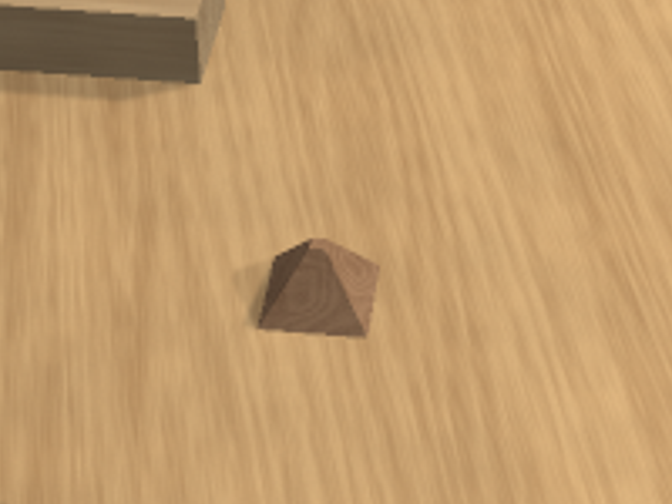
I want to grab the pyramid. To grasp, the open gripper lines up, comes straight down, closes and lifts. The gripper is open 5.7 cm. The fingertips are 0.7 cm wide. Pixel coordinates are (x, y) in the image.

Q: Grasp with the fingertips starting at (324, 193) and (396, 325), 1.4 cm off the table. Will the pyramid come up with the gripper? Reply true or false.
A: false
